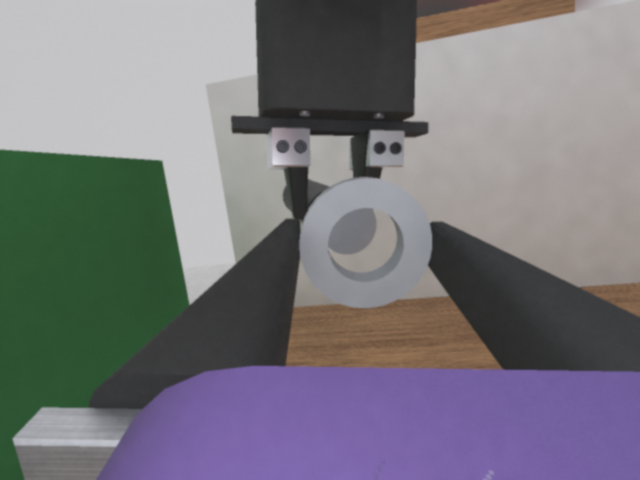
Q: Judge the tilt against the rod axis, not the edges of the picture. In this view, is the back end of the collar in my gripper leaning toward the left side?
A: Yes

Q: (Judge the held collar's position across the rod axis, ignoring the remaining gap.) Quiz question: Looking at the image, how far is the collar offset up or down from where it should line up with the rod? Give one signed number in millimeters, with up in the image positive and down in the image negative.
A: -1.9 mm
